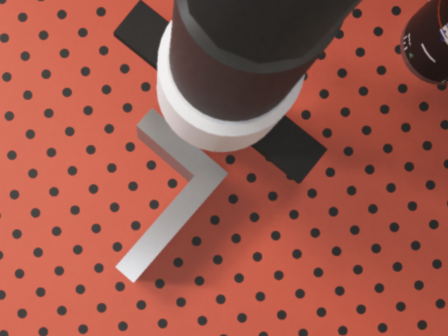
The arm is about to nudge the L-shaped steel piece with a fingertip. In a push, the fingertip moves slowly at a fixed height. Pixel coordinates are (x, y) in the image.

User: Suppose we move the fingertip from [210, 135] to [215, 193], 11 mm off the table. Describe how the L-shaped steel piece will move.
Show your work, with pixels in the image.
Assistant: In the image, it goes mostly down.
The center of mass is at [171, 196].
The push's line passes right of the center of mass.
Pushing down, right of the center of mass, turns it clockwise.
Answer: It slides, and turns clockwise by about 15° (seen from above).
